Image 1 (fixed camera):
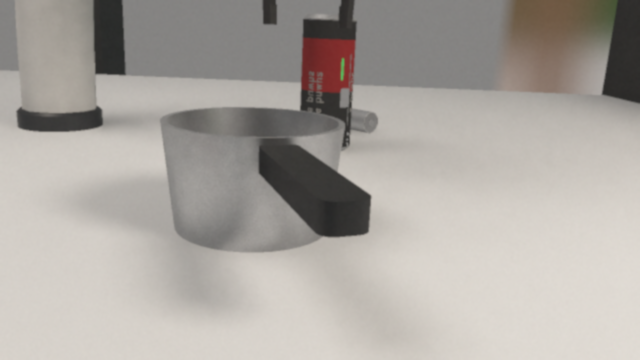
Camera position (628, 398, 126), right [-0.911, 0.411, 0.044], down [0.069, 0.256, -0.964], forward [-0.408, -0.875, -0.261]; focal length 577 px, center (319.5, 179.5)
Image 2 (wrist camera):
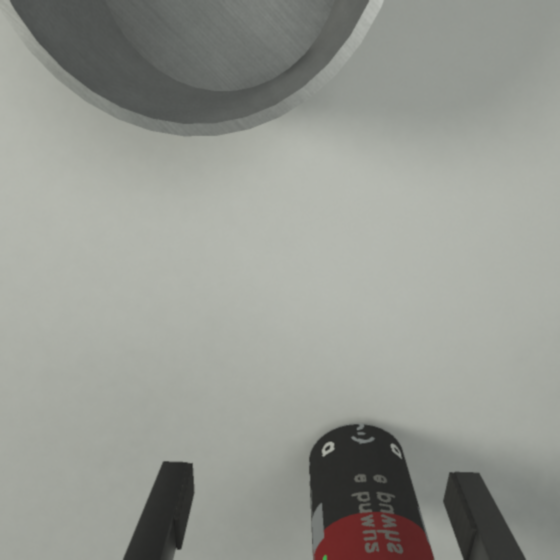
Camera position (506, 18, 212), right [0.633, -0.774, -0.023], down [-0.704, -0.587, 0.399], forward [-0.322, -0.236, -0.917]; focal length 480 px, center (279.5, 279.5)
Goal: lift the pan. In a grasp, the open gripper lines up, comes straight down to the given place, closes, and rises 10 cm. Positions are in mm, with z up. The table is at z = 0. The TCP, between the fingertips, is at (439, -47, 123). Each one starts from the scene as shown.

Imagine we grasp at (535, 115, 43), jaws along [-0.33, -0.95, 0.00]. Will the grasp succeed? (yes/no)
yes

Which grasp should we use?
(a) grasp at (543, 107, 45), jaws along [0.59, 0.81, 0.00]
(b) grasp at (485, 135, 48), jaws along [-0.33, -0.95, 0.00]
(a)

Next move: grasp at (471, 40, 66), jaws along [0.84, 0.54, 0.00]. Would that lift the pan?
No
